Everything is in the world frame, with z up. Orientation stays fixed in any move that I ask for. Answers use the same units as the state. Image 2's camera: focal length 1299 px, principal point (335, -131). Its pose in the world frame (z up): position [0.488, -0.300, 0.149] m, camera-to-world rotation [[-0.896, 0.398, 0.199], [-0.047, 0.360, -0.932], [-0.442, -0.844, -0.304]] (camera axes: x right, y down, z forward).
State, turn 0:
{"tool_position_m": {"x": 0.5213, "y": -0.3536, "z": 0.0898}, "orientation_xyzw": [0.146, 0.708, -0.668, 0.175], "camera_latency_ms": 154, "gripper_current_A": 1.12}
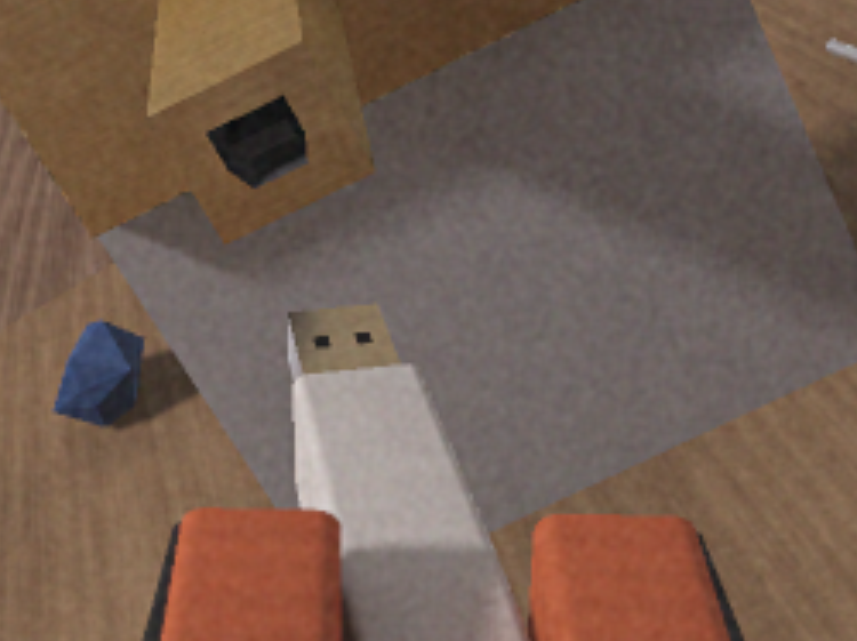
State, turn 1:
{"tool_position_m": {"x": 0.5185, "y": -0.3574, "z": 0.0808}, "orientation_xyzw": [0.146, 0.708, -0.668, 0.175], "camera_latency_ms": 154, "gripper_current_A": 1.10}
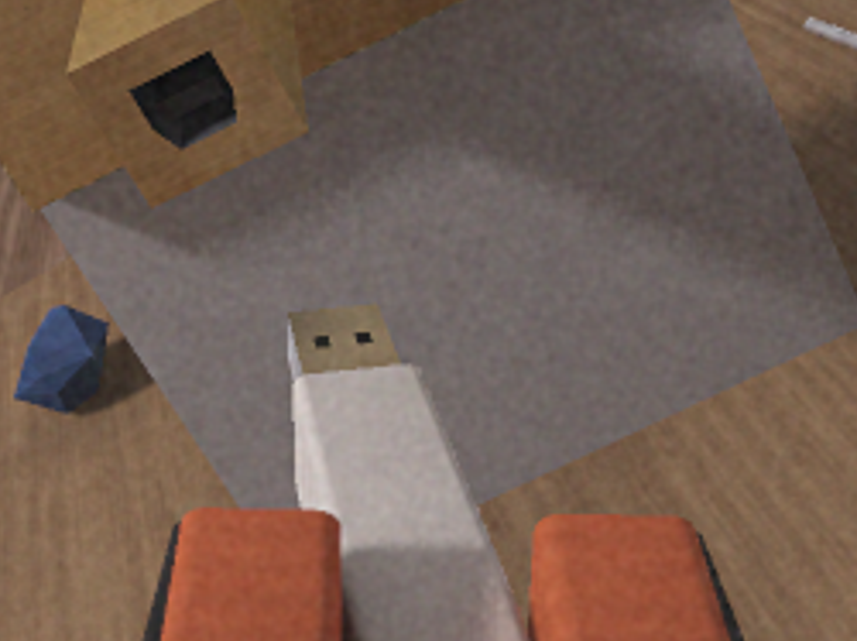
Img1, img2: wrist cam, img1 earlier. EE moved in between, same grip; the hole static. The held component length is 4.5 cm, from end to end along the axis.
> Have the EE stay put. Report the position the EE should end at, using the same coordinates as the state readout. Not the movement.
{"x": 0.5185, "y": -0.3574, "z": 0.0808}

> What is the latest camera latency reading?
154 ms
